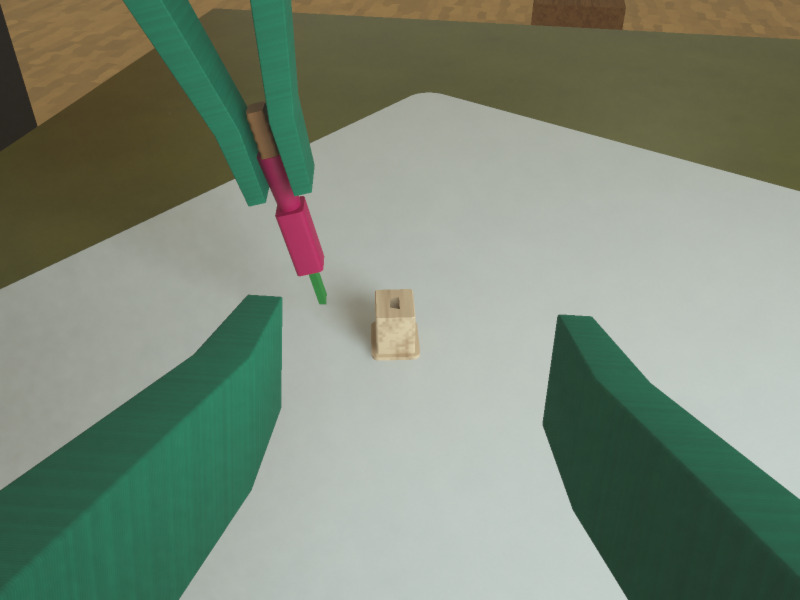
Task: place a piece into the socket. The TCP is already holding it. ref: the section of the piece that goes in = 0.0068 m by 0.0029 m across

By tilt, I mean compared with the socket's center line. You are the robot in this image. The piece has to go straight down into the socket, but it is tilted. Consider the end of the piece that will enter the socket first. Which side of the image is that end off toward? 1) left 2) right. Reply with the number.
2
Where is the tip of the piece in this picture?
x=323, y=300
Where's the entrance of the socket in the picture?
x=394, y=303
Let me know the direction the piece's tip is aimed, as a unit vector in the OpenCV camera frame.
[0.22, 0.79, 0.57]
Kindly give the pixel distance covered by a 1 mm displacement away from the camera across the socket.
1.5
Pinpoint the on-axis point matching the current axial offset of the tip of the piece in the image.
x=394, y=299
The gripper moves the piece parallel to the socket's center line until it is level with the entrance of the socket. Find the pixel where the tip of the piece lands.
x=323, y=303
